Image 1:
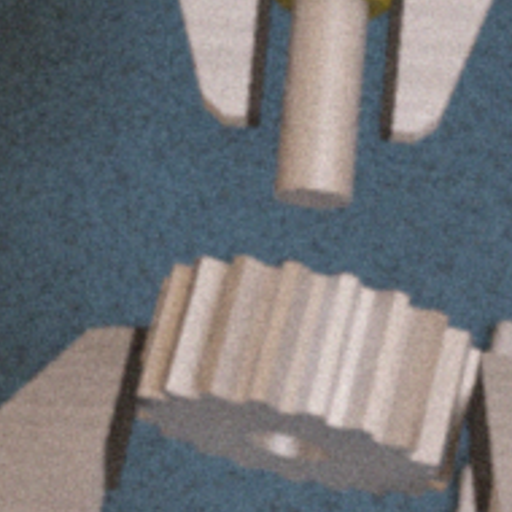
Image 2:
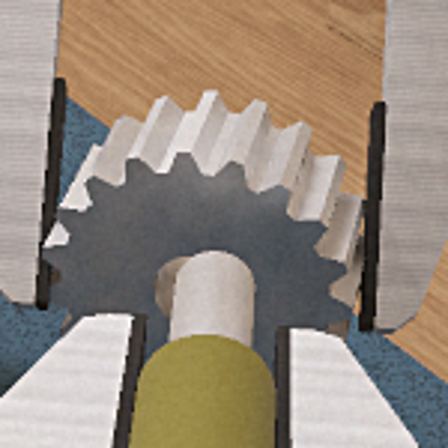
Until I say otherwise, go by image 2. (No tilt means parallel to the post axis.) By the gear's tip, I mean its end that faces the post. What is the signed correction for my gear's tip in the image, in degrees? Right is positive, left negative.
8.9°
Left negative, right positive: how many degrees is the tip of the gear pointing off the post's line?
-8.9°
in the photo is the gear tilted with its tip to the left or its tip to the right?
left
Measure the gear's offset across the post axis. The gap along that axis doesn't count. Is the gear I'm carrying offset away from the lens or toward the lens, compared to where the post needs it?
It's offset away from the lens.
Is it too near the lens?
No
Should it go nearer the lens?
Yes
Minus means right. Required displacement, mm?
-1.9 mm
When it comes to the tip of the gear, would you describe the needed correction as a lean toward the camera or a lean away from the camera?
Toward
